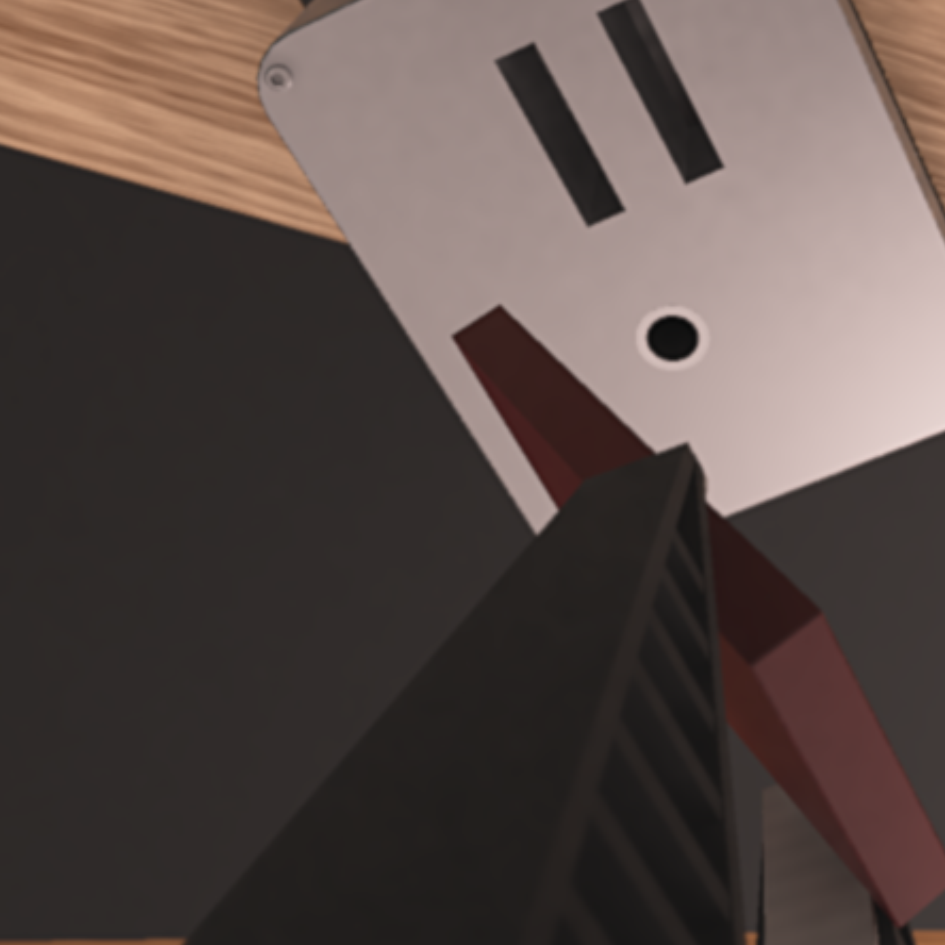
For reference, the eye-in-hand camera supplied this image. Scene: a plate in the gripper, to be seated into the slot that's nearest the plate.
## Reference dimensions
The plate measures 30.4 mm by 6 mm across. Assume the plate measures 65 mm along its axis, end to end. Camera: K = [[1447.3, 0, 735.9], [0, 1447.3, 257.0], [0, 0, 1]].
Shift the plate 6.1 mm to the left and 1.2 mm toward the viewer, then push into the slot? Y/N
No. Tilt the plate's rear end 24° to the left and 14° away from the viewer, pivoting on its tip. Then make that move, and guide it straight in.

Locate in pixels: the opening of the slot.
x=561, y=137

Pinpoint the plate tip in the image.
x=539, y=426

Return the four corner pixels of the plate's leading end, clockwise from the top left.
x=450, y=335, x=499, y=303, x=620, y=509, x=576, y=540

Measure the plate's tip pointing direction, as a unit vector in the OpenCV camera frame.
[-0.47, -0.29, 0.84]

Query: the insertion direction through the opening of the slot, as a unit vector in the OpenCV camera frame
[-0.01, -0.43, 0.90]

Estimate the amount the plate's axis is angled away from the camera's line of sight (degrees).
31

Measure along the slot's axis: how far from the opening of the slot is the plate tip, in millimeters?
82.0 mm

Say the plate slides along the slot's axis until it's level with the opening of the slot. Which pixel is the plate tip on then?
x=597, y=153

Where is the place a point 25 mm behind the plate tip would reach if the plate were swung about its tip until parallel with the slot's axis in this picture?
x=509, y=569
